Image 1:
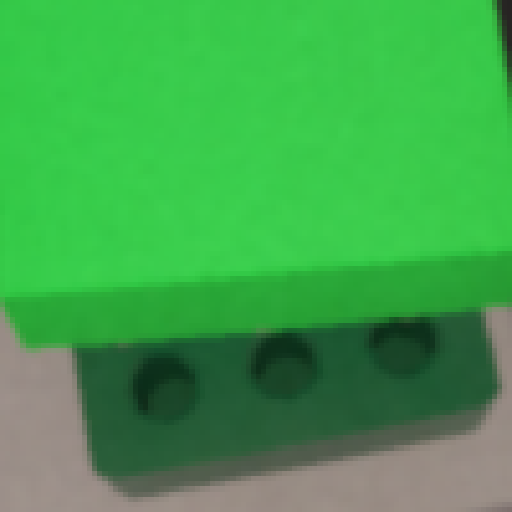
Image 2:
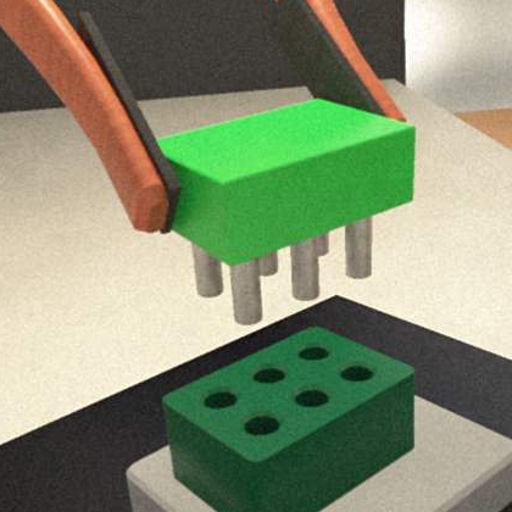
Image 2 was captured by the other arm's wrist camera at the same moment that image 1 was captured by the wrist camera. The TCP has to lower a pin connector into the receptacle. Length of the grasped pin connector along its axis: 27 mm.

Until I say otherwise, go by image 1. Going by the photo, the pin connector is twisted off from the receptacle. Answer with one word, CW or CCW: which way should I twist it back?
CCW
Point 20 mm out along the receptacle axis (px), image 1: (262, 251)
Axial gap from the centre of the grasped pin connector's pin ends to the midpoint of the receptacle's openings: 21 mm

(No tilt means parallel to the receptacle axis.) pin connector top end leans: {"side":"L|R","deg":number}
{"side":"R","deg":1.7}

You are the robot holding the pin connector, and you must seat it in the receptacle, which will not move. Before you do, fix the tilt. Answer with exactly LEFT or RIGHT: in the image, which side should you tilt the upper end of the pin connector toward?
LEFT

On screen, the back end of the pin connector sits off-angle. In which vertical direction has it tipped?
Up

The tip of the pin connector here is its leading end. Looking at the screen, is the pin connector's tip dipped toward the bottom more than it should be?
Yes
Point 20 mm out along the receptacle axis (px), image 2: (282, 287)
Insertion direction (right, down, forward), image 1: [0.05, 0.35, 0.94]
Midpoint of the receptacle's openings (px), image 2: (289, 384)
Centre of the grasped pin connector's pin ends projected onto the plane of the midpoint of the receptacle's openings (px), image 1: (269, 297)
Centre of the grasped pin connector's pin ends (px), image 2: (285, 282)
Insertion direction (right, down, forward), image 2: [0.08, 0.93, 0.37]
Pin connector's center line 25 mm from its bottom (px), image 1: (251, 118)
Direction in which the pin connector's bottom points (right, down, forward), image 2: [0.06, 0.89, 0.45]

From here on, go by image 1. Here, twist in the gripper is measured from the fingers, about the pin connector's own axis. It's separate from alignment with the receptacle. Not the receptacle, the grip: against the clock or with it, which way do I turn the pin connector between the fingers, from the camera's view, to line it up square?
with

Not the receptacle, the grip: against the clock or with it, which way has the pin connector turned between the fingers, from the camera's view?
against
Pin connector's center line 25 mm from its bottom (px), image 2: (278, 147)
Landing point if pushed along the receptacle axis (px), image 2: (292, 385)
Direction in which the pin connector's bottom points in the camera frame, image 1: [0.02, 0.43, 0.90]
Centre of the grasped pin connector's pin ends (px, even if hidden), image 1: (258, 240)
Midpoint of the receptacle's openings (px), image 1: (272, 303)
